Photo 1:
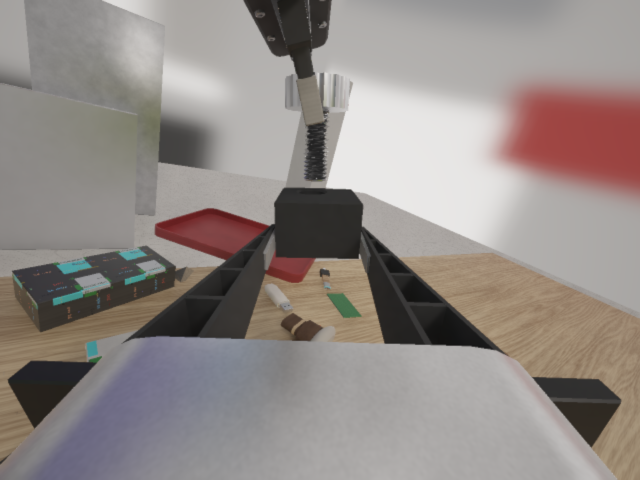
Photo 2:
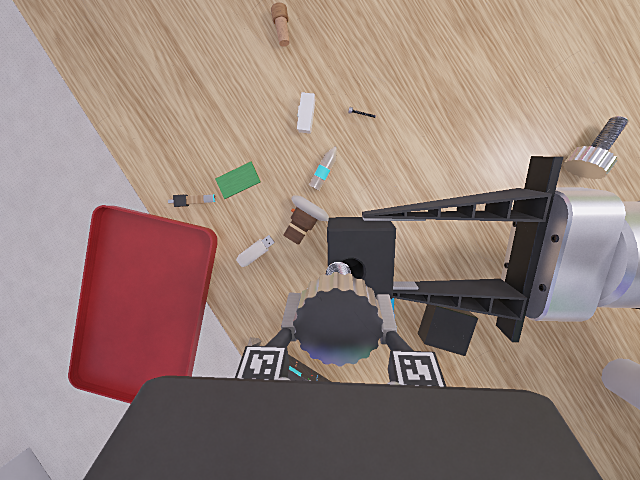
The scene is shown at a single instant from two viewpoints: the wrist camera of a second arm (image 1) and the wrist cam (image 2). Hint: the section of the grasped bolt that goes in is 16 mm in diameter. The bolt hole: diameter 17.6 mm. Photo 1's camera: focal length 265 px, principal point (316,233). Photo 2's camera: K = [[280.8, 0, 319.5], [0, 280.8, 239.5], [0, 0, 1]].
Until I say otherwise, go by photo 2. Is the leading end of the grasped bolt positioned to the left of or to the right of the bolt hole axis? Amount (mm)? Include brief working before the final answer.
Tip at (338,273), bolt hole at (350,272)
Gap along the axis ≈ 6.4 mm
Pushed straight in, it lands at (338,269)
Its miss has a component of 12.0 px to the left
Scale that way ≈ 1.56 px/mm
Offset = 12.0 / 1.56 = 7.7 mm
=> 7.7 mm left
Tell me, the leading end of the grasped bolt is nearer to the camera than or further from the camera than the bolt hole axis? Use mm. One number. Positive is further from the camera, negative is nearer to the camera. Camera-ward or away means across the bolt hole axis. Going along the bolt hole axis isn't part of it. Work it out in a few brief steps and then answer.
Photo 2: tip at (338,273), bolt hole at (350,272)
Photo 1: tip at (315,179), bolt hole at (311,191)
Let g be the gap along the axis, d the offset away from photo 2's camera, and s the offset to the right in photo 2
s ≈ -7.7 mm
In photo 2 it looks 0.0 mm out along the axis: 0.4 g + 0.91 d + 0.05 s = 0.0
In photo 1 it looks 7.7 mm out along the axis: 0.98 g - 0.01 d - 0.19 s = 7.7
Solving: g = 6.3 mm, d = -2.4 mm
=> -2.4
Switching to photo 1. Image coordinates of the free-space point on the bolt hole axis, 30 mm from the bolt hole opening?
(312,142)
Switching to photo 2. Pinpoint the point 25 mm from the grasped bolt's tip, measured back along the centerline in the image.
(338,292)
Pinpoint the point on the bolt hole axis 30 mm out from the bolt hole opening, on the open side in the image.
(352,294)
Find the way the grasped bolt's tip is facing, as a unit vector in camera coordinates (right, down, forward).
[0.07, -0.29, 0.95]
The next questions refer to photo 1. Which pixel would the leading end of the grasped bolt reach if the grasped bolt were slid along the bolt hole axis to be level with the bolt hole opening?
(315,189)
